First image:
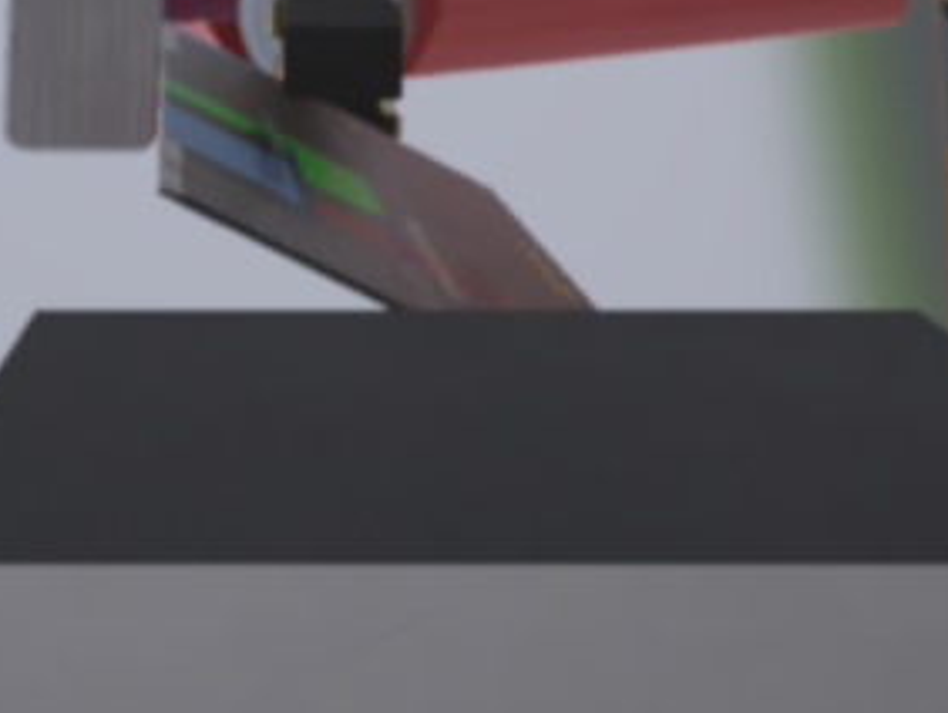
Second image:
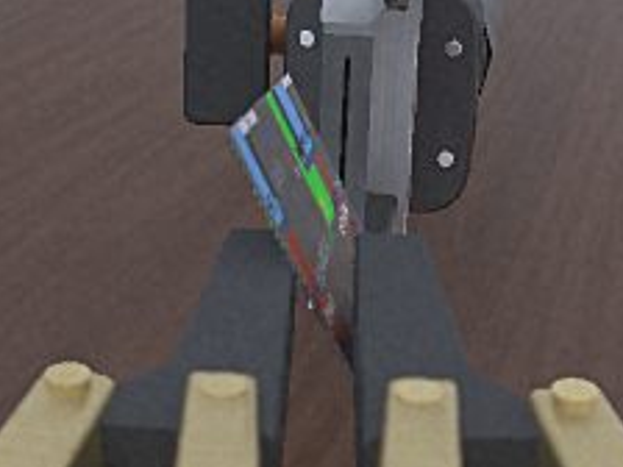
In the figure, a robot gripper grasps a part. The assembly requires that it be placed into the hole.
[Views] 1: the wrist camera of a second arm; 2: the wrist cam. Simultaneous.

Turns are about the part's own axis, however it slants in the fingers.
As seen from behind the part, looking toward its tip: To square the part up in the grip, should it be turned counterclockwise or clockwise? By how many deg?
clockwise, 27.5 degrees
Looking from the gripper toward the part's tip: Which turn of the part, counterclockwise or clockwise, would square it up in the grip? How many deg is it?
clockwise, 27.5 degrees
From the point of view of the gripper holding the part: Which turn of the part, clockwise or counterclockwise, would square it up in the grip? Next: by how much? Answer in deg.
clockwise, 27.5 degrees
